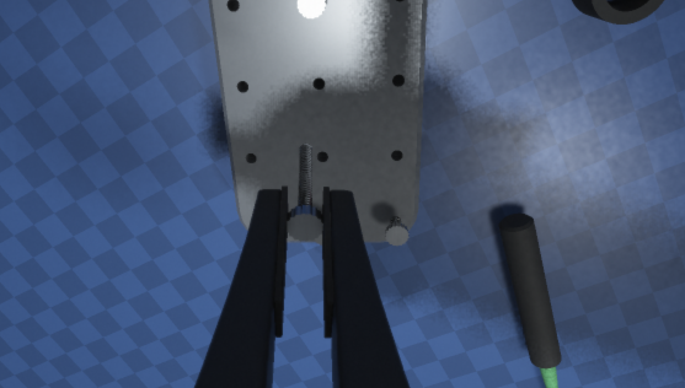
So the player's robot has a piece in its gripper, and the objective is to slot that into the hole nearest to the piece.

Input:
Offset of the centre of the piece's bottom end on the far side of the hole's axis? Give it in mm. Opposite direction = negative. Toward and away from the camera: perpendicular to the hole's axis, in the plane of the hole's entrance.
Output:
4
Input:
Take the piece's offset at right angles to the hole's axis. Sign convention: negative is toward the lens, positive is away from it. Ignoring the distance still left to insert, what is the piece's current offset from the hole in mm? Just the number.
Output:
4
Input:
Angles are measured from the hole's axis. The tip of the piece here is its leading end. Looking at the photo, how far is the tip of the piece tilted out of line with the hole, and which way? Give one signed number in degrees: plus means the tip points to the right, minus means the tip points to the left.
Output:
-9°
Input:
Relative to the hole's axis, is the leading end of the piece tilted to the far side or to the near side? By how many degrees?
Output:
near side, 12°
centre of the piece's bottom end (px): (305, 148)
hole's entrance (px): (318, 83)
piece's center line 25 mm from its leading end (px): (304, 224)
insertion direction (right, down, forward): [0.12, -0.46, 0.88]
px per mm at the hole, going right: 3.4
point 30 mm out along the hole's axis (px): (308, 114)
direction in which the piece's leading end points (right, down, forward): [0.02, -0.66, 0.75]
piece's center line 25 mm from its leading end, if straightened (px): (291, 196)
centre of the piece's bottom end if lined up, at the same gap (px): (303, 128)
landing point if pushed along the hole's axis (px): (320, 99)
